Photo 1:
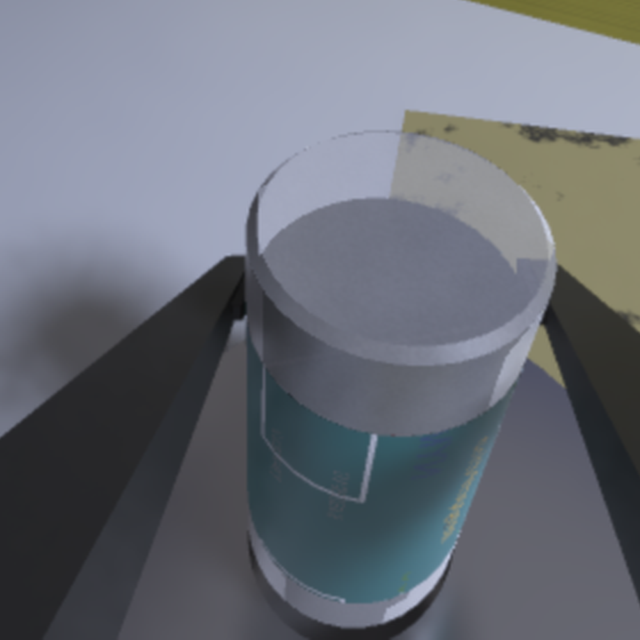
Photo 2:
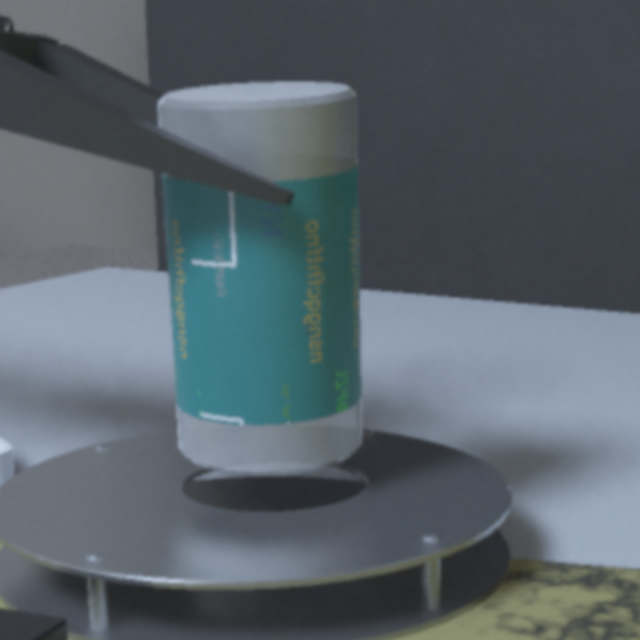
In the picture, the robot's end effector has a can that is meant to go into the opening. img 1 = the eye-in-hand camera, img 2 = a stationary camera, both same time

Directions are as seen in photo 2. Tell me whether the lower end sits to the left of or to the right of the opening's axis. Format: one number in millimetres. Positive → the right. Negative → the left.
-0.7
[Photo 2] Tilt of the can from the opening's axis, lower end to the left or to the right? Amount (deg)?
1 degree right
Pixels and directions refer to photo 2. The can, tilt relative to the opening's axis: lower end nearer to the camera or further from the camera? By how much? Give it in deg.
3 degrees further
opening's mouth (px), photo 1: [352, 519]
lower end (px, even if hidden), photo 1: [353, 501]
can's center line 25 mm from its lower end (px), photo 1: [361, 455]
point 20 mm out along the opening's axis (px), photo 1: [354, 485]
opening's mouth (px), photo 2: [274, 483]
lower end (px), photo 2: [270, 446]
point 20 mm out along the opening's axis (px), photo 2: [272, 423]
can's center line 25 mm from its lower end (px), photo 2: [267, 371]
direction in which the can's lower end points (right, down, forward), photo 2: [0.04, 0.94, 0.34]
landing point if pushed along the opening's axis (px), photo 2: [271, 482]
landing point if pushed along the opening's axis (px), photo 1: [352, 521]
